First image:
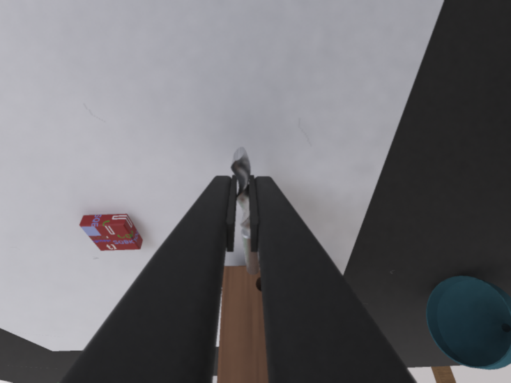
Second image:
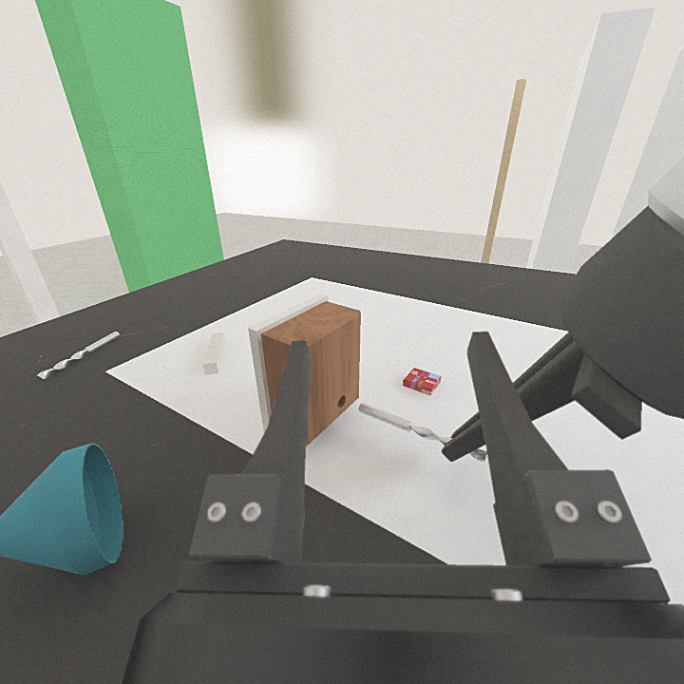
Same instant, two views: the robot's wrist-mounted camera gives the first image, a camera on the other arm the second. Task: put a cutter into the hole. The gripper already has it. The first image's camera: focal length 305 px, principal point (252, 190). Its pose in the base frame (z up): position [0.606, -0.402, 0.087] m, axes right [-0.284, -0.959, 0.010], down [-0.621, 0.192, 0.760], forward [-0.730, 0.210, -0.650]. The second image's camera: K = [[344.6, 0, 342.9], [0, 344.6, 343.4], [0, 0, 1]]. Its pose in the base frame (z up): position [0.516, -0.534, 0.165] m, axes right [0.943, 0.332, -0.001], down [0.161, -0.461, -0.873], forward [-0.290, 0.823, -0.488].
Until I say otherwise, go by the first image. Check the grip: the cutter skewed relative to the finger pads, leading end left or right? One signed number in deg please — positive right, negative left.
5.1

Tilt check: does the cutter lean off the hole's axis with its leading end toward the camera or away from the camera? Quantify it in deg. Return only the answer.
away, 0.2°

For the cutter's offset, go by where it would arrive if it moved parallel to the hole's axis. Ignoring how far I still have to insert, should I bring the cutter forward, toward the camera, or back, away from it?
I should bring it forward.

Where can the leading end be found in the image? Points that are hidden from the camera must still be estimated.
(253, 269)

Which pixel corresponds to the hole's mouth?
(264, 283)

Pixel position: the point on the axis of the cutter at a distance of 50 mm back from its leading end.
(246, 210)

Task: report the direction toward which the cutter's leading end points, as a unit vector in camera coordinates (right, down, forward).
[0.06, 0.65, 0.76]

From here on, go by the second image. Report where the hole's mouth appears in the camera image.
(341, 402)

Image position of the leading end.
(360, 407)

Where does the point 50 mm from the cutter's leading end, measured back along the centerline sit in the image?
(433, 436)

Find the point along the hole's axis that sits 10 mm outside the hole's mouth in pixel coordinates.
(354, 407)

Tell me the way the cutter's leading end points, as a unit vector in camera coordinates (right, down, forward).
[-0.84, -0.26, 0.47]

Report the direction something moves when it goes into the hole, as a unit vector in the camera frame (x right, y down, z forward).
[-0.82, -0.28, 0.51]

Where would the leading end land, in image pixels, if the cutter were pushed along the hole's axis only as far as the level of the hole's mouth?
(346, 401)

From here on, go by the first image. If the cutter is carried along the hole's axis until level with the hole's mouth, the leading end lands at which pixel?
(253, 278)

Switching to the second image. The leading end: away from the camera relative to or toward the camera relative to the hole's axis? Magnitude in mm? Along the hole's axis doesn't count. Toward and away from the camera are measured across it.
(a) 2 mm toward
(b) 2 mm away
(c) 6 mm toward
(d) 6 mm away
d

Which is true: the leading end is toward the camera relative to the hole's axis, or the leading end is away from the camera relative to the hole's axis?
away
